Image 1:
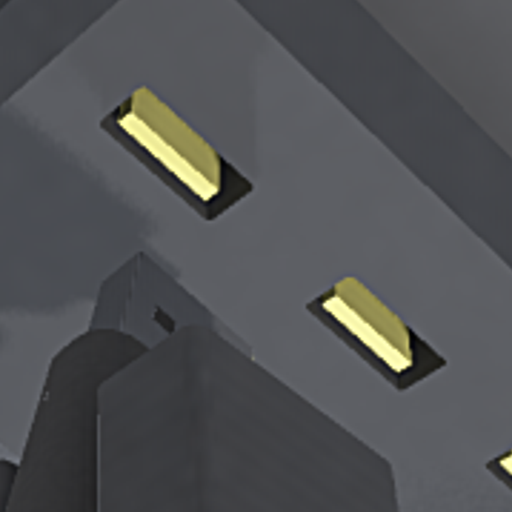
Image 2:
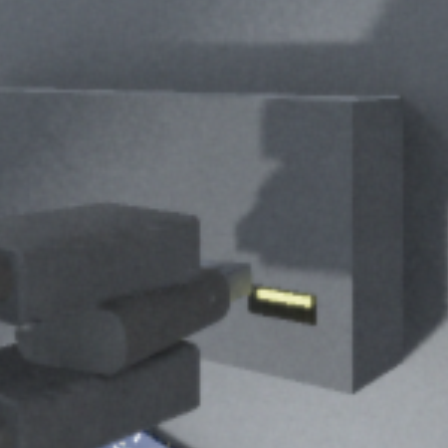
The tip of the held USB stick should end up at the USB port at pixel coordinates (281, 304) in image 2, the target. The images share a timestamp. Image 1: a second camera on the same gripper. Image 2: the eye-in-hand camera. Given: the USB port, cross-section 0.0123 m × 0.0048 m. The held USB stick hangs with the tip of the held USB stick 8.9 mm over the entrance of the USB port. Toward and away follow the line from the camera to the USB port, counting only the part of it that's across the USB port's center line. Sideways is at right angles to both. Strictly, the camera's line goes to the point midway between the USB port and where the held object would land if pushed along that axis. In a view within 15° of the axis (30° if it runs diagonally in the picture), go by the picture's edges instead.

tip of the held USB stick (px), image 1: (178, 315)
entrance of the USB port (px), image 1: (177, 156)
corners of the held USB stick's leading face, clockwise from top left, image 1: (99, 282), (141, 248), (256, 349), (213, 380)
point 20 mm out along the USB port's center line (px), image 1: (164, 323)
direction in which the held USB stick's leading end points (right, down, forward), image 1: [0.21, -0.61, 0.76]
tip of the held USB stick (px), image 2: (217, 274)
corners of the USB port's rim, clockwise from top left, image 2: (248, 283), (316, 295), (316, 326), (248, 313)
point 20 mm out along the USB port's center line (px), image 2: (212, 332)
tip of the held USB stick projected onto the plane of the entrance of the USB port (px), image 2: (247, 265)
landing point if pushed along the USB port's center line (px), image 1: (183, 245)

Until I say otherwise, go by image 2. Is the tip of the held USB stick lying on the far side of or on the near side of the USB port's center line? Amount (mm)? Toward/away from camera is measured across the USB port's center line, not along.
4 mm to the far side

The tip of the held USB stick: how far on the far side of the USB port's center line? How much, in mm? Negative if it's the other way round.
+4

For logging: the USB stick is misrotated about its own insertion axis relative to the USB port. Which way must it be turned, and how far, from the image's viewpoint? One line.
clockwise 2.6 degrees

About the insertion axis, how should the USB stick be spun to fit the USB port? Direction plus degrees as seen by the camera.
CW 2.6°

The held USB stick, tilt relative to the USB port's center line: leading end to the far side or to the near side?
far side

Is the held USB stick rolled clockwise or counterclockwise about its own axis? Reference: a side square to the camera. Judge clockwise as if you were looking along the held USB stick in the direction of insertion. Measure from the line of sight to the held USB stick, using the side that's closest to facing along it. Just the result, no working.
clockwise

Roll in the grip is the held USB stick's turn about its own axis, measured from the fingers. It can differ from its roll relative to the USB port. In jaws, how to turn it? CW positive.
+2.6°

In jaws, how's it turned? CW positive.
-2.6°

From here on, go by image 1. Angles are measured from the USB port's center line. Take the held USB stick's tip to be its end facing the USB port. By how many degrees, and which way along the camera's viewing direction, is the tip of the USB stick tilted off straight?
4.2° away from the camera
